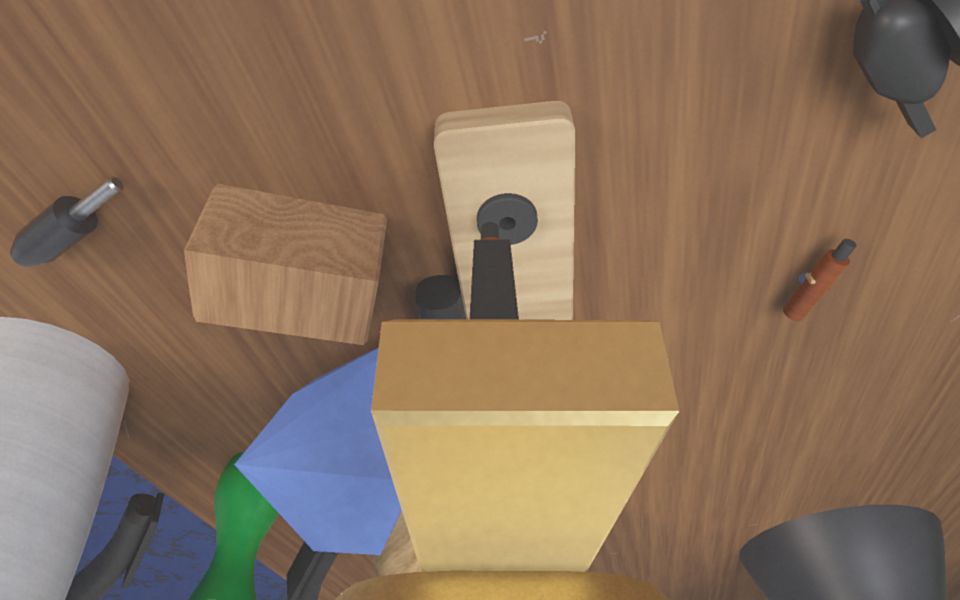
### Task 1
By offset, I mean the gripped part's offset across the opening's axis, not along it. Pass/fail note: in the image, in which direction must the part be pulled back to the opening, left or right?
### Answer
Right
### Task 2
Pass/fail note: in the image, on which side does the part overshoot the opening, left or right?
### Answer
Left
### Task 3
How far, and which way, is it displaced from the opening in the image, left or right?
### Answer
4.0 mm left
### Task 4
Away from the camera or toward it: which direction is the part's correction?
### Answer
Away from the camera.
